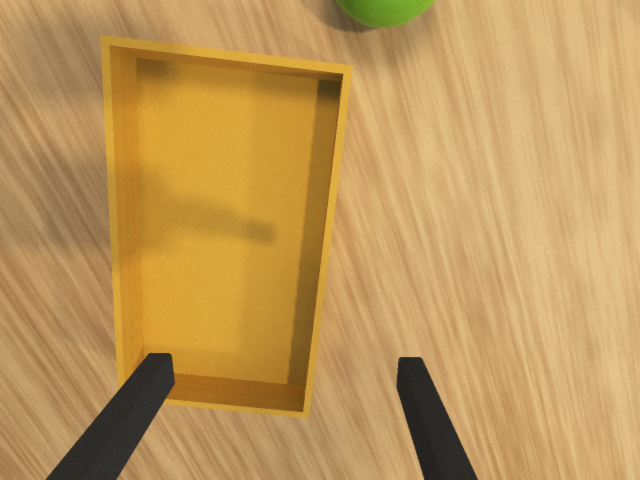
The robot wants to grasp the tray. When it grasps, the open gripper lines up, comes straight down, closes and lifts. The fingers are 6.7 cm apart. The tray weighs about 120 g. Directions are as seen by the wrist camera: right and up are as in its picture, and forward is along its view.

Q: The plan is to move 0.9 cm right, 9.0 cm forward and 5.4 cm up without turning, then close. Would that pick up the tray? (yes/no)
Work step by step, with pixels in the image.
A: Open fingertips: (258, 212) and (378, 214)
Their height above the table: 1.6 cm
Way in: clear.
The fingers overlap it by 1.1 cm from their tips.
Width at the pads: 0.4 cm
Once gripped, the pads press on it head-on.
Weight: about 120 g
Center of mass: (229, 244), 6.3 cm horizontally from the middle of where it's gripped
The pads can hold that.
Answer: yes
